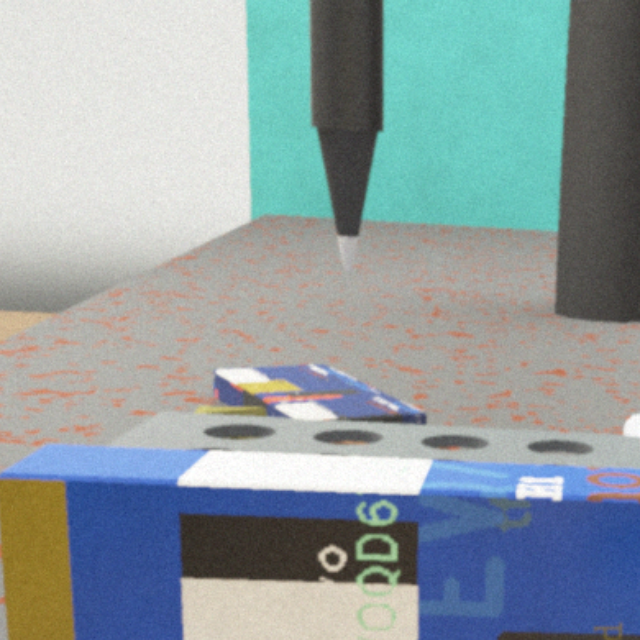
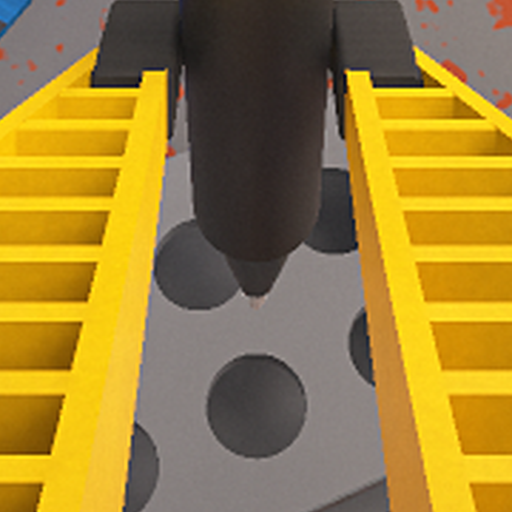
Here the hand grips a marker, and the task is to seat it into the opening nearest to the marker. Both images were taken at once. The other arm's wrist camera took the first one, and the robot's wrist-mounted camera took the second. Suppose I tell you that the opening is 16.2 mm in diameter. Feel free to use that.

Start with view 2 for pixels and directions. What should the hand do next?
It's lined up and straight, so push it straight in.

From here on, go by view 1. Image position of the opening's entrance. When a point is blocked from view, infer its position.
(348, 437)

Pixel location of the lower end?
(348, 270)

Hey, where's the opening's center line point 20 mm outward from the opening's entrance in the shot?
(348, 354)

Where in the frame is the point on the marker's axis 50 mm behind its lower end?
(347, 43)

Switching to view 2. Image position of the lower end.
(256, 304)

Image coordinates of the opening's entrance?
(256, 404)

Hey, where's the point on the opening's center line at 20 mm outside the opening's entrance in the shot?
(256, 357)

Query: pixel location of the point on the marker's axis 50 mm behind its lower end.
(256, 127)

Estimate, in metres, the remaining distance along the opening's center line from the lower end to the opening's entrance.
0.0397 m

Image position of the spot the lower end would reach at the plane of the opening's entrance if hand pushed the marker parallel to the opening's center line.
(256, 405)

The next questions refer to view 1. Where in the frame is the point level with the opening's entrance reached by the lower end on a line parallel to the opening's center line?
(348, 437)
